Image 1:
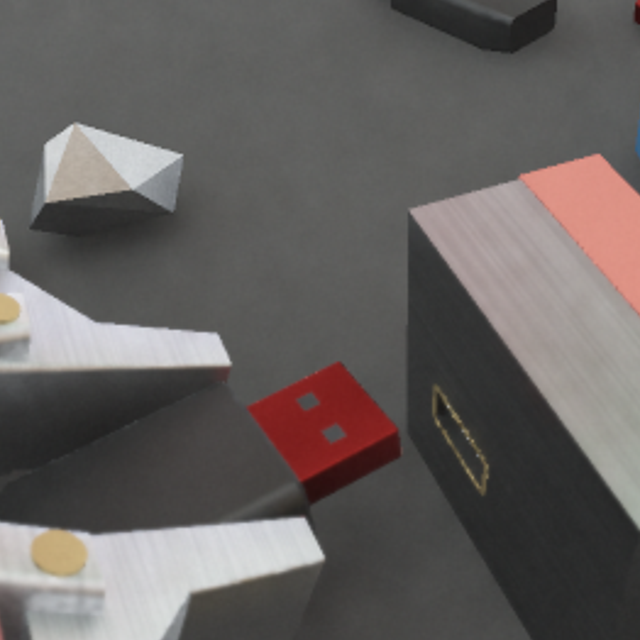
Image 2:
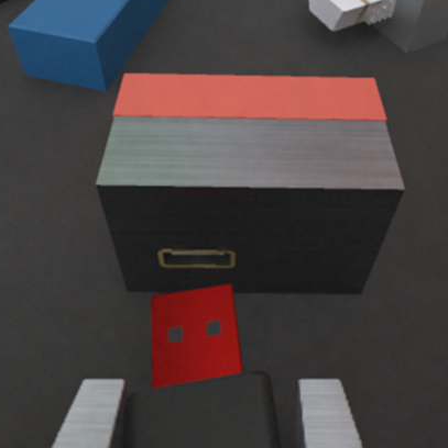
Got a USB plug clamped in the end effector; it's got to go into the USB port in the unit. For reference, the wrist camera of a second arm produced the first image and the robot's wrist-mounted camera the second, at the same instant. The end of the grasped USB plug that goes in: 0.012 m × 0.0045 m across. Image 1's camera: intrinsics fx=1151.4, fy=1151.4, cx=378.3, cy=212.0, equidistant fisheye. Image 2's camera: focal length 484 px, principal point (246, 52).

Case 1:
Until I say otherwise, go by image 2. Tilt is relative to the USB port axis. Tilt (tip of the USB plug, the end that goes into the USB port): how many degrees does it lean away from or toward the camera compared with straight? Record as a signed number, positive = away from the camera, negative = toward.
-4°

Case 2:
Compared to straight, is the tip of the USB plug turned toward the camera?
Yes

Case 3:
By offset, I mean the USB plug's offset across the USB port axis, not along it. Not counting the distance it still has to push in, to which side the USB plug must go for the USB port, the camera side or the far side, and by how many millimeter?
To the far side, 11.0 mm.

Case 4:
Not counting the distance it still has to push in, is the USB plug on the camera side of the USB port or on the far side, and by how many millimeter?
On the camera side, 11.0 mm.

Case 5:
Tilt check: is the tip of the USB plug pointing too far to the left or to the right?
left
